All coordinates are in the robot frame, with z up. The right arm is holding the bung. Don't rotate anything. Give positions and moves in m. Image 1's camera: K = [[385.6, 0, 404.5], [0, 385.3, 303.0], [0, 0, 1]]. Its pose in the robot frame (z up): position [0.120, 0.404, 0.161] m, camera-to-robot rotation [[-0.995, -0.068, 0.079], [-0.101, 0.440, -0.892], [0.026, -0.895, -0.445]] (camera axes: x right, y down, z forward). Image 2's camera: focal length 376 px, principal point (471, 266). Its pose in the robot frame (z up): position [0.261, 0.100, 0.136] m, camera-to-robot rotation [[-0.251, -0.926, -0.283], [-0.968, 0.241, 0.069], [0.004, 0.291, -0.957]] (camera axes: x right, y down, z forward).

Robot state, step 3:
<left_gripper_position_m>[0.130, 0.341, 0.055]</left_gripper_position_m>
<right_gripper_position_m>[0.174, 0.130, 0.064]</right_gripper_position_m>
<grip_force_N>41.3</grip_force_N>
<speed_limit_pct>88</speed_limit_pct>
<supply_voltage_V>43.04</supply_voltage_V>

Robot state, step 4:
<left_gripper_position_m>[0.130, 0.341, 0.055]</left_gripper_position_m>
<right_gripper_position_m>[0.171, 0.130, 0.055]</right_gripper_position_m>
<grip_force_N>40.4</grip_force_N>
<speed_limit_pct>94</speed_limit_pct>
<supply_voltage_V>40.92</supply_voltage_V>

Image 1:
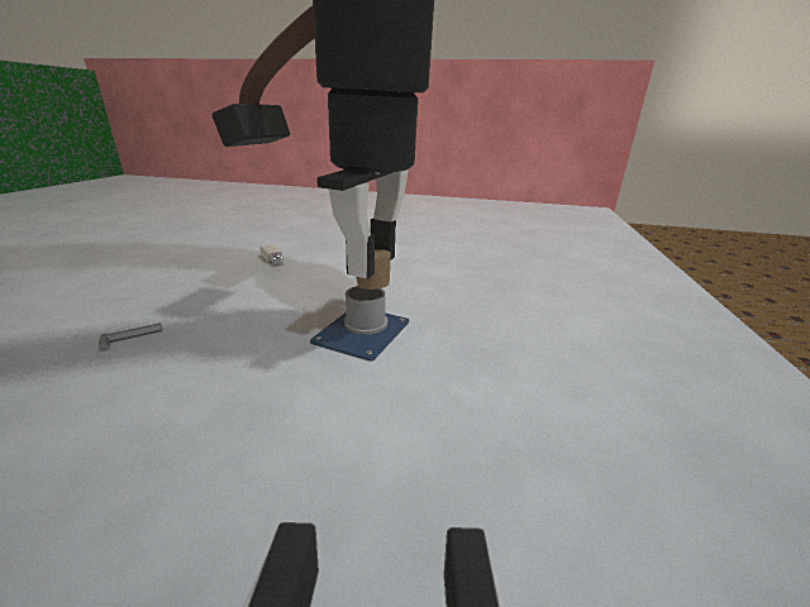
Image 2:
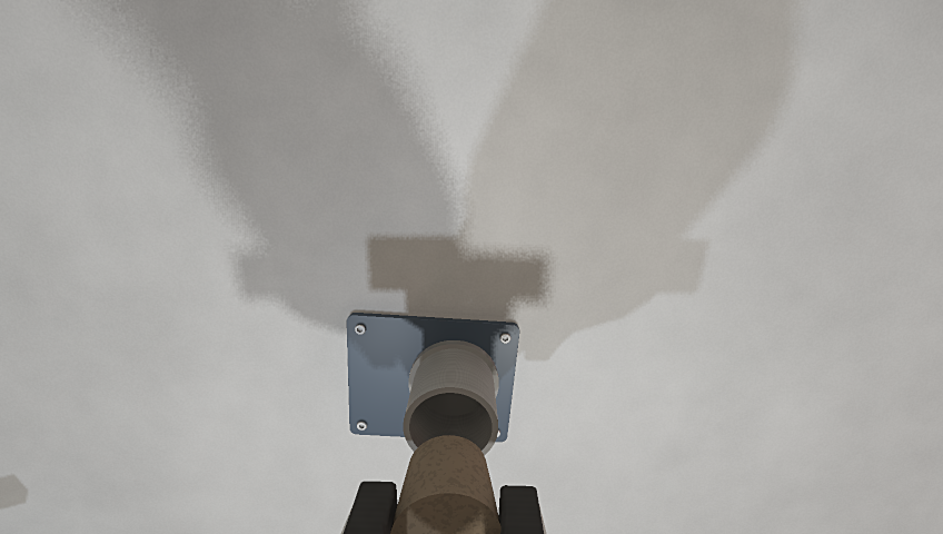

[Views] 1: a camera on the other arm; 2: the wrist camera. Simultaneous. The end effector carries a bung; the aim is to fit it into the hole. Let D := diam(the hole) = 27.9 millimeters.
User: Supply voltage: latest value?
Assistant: 40.92 V
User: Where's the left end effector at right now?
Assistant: [0.130, 0.341, 0.055]
